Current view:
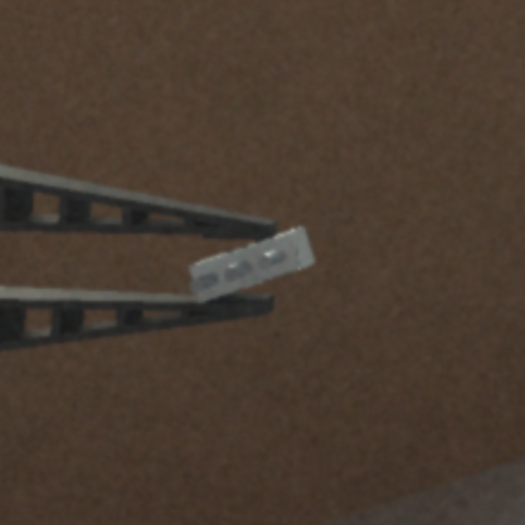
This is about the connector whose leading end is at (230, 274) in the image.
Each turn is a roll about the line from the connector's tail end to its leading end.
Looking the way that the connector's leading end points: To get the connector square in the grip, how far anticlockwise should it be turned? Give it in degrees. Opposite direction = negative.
+20
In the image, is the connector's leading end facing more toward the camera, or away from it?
Toward
